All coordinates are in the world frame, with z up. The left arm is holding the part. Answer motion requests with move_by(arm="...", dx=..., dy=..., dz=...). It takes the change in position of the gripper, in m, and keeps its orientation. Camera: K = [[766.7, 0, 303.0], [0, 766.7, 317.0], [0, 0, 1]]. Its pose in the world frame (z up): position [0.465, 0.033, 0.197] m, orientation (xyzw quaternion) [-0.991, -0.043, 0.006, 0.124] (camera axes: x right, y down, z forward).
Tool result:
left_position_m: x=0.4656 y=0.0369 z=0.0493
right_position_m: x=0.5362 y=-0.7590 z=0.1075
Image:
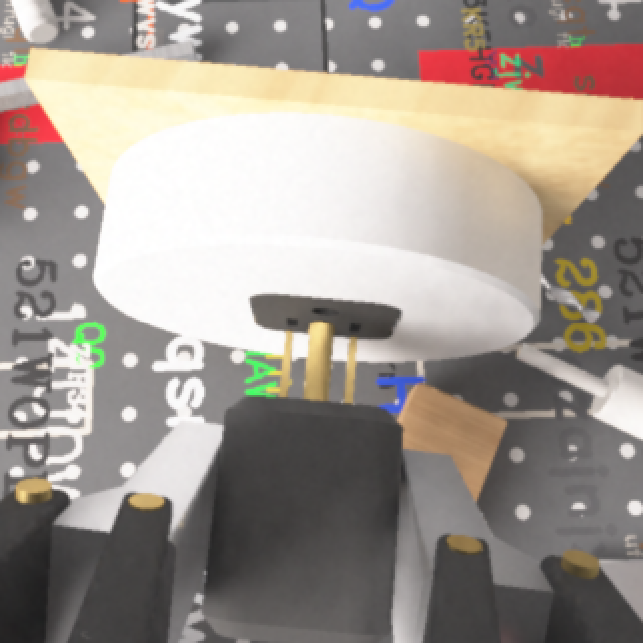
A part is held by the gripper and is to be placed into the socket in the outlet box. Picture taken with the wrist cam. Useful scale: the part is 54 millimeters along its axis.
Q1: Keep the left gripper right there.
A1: move_by(arm="left", dx=0.0000, dy=0.0000, dz=0.0000)
